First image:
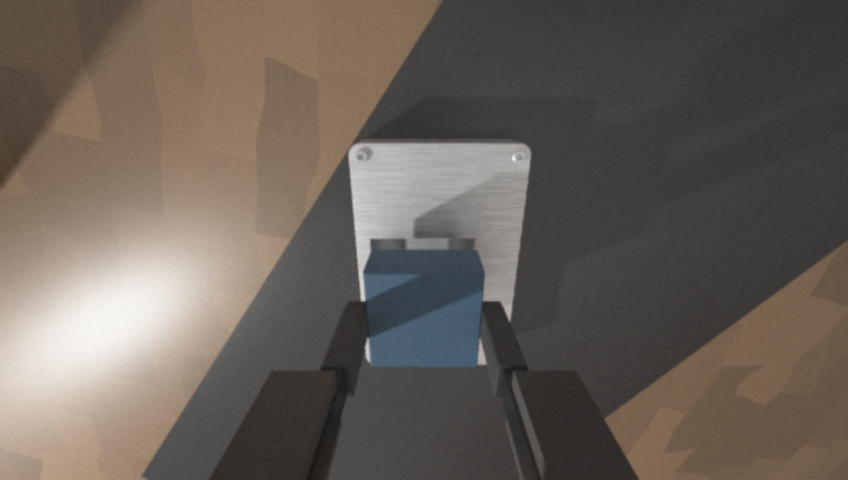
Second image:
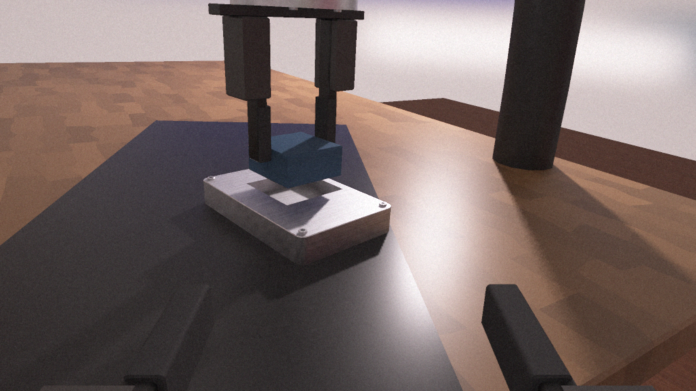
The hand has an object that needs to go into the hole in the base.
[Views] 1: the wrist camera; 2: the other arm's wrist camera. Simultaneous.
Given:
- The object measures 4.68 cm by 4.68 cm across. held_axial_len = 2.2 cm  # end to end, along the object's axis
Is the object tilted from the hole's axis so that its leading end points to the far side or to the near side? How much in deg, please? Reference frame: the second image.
0°
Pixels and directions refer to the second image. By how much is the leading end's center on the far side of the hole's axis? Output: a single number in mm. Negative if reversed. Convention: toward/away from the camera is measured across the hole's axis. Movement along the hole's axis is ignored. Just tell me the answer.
-1.5
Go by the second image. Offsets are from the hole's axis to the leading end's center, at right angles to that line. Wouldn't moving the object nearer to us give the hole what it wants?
No
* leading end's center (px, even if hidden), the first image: x=424, y=294
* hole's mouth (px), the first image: x=422, y=284
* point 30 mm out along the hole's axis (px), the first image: x=422, y=321
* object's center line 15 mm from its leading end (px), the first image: x=424, y=313
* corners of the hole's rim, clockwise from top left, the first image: x=369, y=238, x=475, y=238, x=469, y=325, x=375, y=325
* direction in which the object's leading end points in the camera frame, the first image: [0.01, -0.38, 0.92]
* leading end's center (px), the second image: x=294, y=172
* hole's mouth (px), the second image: x=294, y=186
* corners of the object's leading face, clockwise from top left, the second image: x=250, y=170, x=300, y=159, x=339, y=175, x=287, y=188
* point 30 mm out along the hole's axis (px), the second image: x=295, y=146
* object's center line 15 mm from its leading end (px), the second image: x=295, y=152
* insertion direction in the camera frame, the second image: [-0.05, 0.93, 0.37]
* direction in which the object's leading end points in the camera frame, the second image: [-0.05, 0.93, 0.37]
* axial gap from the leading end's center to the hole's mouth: 10.8 mm
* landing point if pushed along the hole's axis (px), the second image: x=294, y=187
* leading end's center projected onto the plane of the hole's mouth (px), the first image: x=424, y=282
